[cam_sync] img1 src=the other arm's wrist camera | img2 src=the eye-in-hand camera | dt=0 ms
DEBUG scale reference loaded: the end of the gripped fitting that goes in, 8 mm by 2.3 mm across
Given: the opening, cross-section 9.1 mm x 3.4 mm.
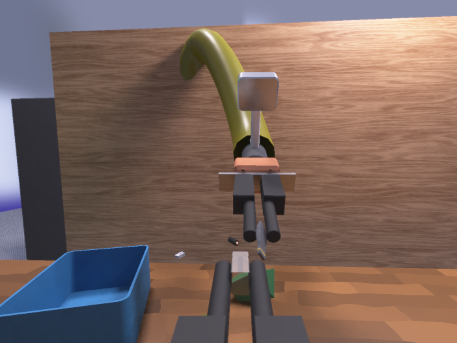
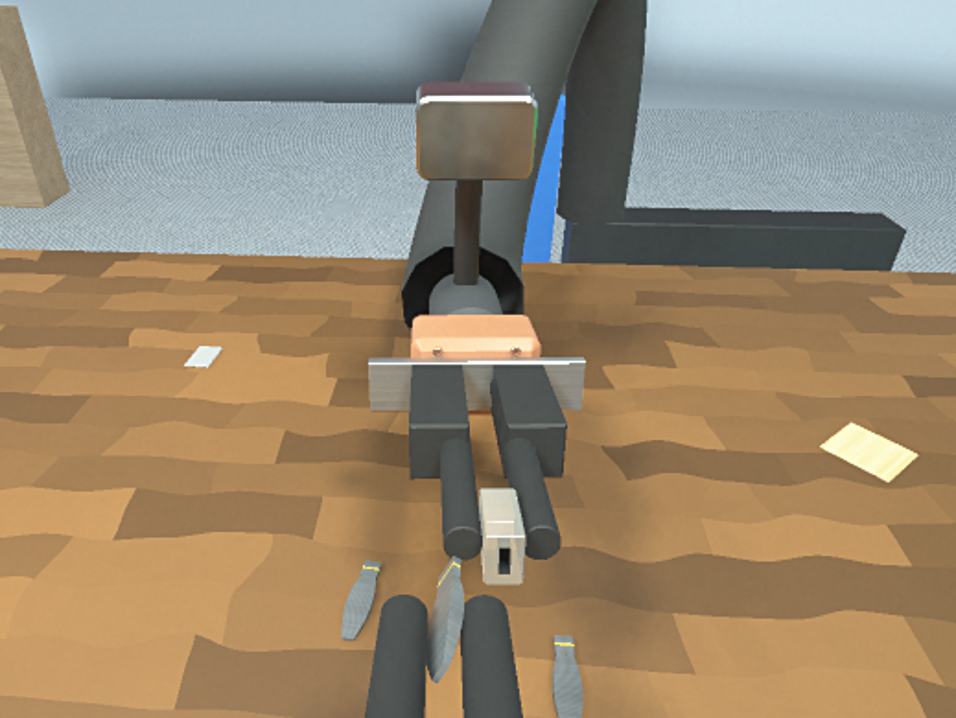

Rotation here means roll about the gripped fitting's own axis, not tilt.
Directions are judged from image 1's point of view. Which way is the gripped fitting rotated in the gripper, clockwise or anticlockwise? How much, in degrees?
31 degrees anticlockwise
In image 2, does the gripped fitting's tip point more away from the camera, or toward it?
away
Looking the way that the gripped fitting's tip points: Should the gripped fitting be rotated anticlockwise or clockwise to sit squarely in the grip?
anticlockwise
